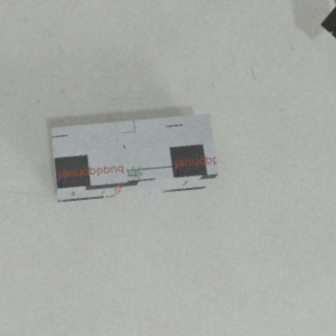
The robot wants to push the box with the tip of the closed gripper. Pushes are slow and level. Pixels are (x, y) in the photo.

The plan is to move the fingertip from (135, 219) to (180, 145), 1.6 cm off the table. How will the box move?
It slides, and turns counterclockwise by about 35° (seen from above).
